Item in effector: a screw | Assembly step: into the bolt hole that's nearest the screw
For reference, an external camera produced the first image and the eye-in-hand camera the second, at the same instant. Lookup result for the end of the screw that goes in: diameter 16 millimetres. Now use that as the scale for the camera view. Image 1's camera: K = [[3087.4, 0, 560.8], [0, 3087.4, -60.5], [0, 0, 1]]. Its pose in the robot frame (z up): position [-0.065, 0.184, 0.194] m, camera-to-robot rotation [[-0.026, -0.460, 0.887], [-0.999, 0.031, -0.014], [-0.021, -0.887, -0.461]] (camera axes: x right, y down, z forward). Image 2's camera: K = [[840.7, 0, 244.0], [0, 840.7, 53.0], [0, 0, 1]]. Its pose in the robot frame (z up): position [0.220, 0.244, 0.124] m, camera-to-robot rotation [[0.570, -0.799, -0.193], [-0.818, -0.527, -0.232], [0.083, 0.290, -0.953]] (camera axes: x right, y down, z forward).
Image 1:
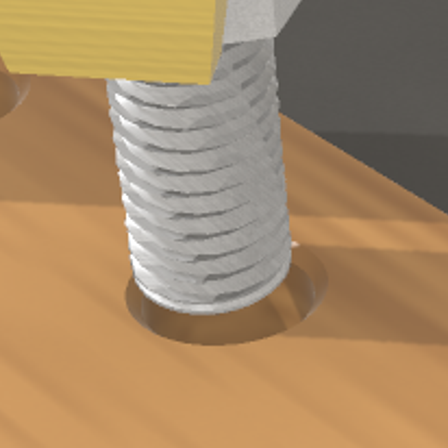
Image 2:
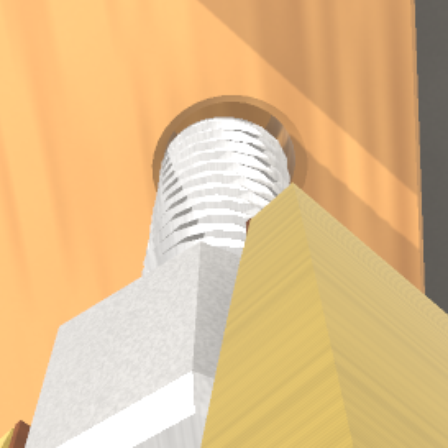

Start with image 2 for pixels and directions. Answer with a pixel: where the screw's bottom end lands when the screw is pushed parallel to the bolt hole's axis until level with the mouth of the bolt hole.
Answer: (223, 162)
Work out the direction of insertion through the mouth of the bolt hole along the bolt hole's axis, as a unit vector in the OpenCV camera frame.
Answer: [-0.08, -0.29, 0.95]
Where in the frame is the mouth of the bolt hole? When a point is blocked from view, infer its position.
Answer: (230, 168)
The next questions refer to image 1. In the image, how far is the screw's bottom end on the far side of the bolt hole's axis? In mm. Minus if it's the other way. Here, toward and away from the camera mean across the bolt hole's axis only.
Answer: 0.3
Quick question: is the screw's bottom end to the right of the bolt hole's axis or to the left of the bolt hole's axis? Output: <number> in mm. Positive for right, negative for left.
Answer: -1.2
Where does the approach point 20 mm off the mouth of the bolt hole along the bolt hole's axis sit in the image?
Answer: (211, 110)
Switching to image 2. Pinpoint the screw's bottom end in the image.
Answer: (224, 170)
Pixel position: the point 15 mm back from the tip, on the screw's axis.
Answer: (222, 242)
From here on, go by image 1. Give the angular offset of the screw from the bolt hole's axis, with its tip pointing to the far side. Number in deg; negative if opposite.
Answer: 6.9
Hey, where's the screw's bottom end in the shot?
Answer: (212, 265)
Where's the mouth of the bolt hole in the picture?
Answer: (227, 287)
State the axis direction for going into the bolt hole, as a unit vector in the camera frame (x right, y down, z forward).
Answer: [0.02, 0.89, 0.46]
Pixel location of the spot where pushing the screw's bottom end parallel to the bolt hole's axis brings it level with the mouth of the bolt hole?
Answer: (214, 286)
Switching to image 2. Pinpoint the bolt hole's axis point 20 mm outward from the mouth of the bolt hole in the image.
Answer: (243, 249)
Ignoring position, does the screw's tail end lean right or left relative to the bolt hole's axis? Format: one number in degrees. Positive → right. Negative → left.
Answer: -4.9
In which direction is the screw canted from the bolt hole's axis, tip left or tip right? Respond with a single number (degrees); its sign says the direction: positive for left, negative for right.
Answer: -4.9
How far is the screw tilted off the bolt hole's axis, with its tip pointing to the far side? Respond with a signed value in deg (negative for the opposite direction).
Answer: -5.0
